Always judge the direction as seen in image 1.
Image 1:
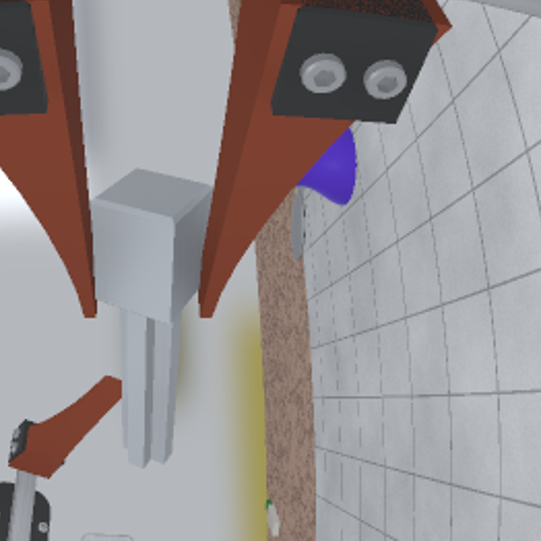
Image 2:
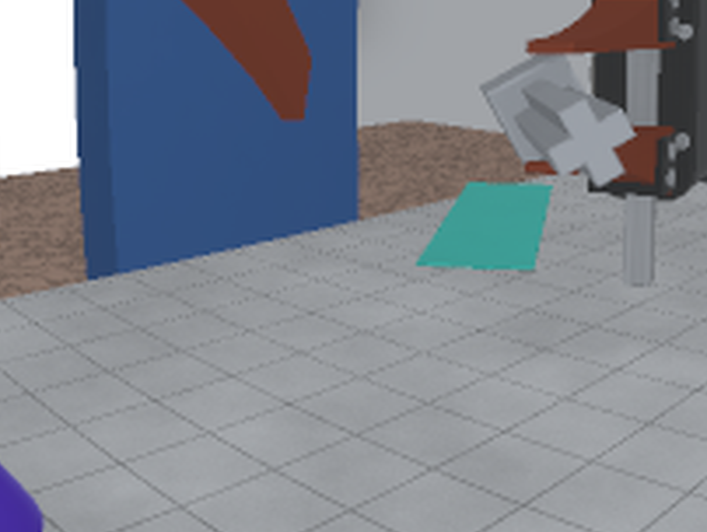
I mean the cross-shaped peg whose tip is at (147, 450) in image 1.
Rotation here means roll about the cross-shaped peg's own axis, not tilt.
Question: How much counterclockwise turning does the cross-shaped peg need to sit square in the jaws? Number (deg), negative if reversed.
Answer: 29.3

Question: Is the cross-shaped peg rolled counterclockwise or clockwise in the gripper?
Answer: Clockwise
